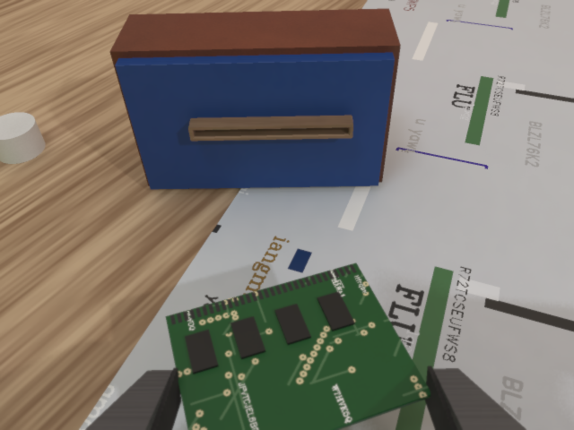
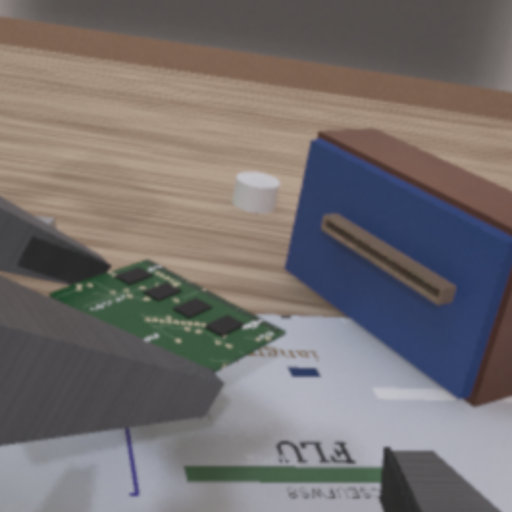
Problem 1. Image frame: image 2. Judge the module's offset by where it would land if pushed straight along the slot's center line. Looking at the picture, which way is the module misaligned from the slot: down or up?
Down
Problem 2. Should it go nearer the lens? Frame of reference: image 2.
Yes
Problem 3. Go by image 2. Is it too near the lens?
No
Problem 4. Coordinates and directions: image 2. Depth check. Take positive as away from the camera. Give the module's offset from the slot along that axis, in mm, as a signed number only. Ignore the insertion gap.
+2.9
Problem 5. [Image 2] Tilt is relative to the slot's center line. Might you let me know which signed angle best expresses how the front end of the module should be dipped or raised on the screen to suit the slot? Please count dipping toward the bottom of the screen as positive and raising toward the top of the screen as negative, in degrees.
+9°
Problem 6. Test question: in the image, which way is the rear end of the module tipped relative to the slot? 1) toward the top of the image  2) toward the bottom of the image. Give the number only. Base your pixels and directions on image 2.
2
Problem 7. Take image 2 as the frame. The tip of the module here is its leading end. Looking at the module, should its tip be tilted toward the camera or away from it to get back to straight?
toward
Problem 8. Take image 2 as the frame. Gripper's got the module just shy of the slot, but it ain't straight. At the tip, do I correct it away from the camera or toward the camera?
Toward
